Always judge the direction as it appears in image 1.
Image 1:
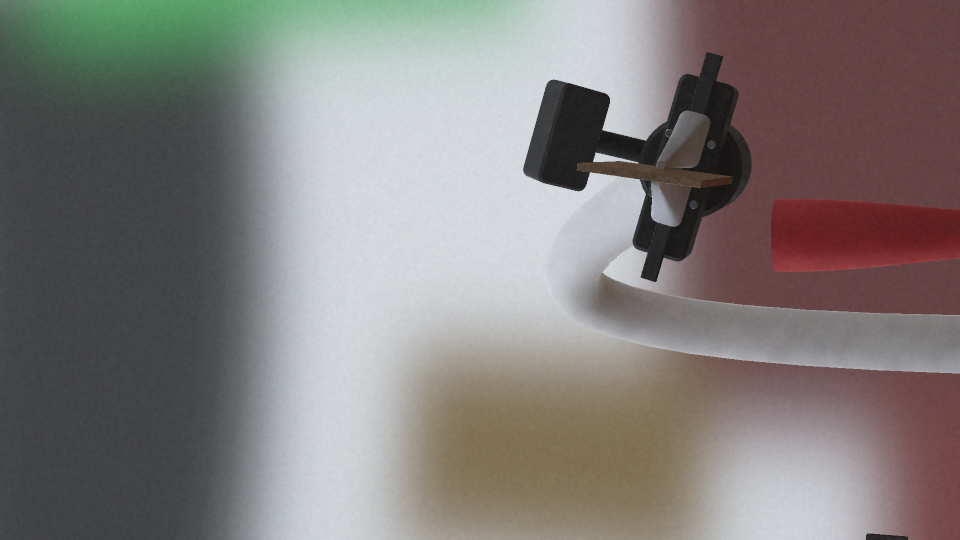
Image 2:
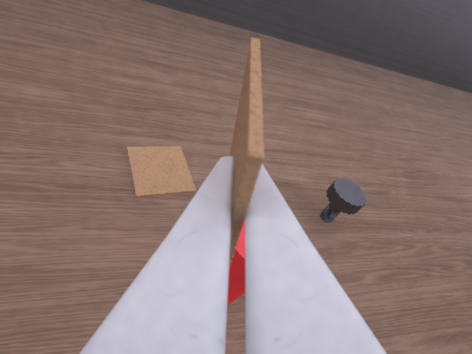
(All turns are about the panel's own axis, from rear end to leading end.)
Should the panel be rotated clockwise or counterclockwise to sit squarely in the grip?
clockwise
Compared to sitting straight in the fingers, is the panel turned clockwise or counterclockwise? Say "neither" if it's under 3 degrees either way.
counterclockwise
